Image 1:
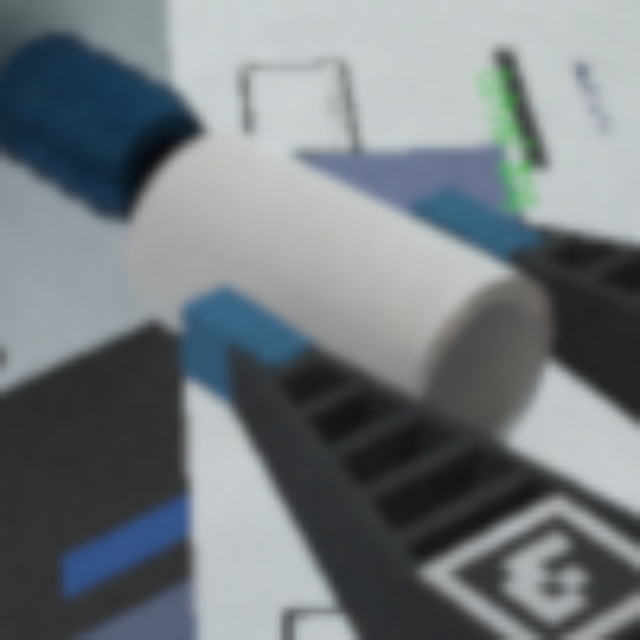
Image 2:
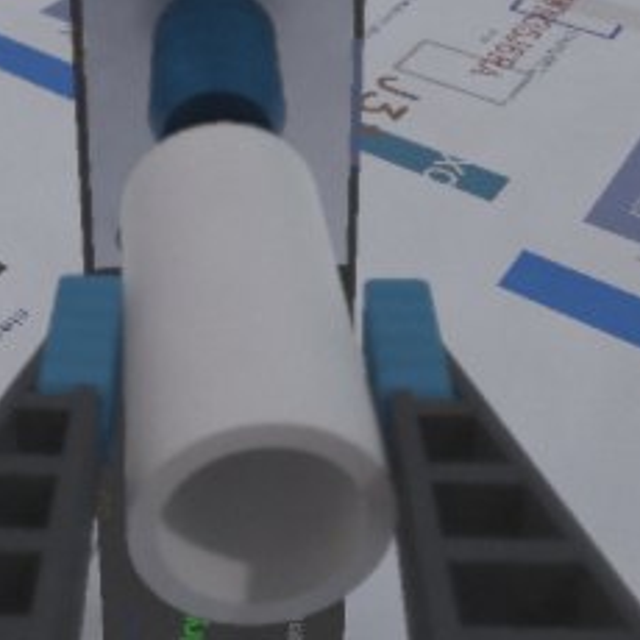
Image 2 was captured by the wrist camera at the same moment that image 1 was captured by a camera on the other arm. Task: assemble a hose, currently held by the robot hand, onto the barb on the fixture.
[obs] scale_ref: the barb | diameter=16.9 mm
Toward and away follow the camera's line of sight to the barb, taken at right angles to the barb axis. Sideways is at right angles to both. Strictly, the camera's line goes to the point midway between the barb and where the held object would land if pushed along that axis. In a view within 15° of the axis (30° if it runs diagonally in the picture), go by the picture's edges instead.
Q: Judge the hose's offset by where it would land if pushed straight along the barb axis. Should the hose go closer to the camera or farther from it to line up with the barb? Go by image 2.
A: Closer
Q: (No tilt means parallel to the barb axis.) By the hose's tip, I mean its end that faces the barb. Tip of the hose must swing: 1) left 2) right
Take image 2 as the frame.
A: 2
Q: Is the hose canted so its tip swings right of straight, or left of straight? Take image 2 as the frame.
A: Left
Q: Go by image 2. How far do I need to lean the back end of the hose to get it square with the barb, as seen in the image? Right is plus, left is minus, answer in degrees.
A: -3.6°
